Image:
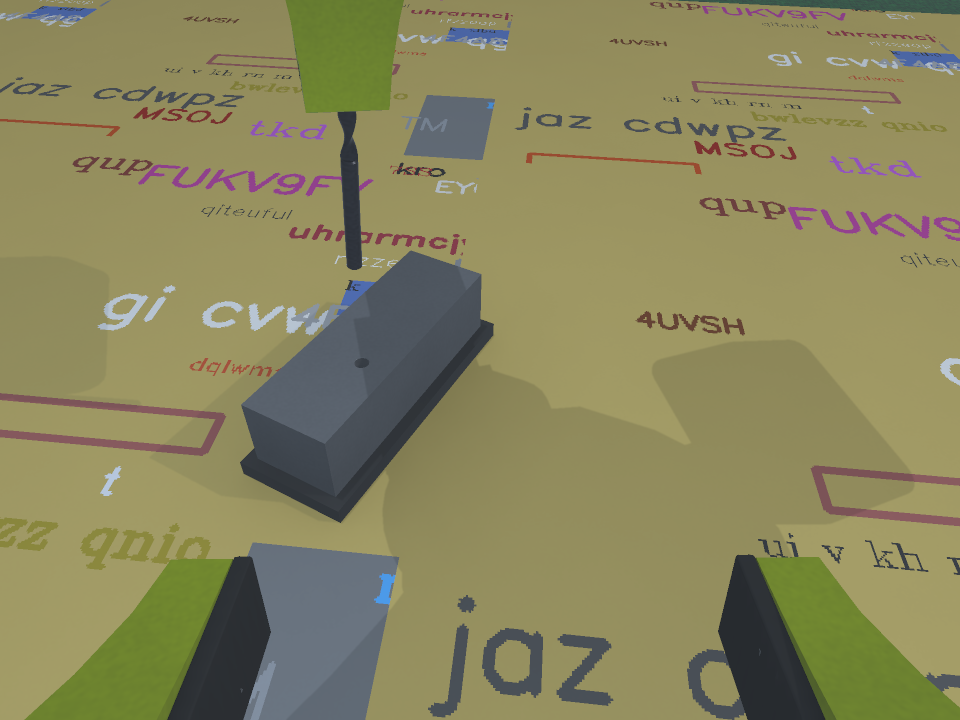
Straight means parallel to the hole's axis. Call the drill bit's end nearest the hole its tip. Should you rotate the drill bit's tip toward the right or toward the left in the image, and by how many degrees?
Toward the right, 3°

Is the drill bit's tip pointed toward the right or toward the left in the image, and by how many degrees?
Toward the left, 3°

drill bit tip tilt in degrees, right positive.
-3

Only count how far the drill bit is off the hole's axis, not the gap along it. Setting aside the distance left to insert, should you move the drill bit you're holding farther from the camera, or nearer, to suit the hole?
Farther

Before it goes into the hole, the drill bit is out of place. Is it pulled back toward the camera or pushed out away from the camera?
Pulled back

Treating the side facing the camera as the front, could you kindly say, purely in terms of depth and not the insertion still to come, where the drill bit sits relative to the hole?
In front of it

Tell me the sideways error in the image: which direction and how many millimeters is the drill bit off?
Right, 1.1 mm

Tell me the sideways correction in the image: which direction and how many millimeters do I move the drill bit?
Left, 1.1 mm

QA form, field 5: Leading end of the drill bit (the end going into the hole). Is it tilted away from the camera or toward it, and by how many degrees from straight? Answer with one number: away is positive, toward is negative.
5°

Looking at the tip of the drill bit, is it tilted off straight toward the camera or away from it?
Away
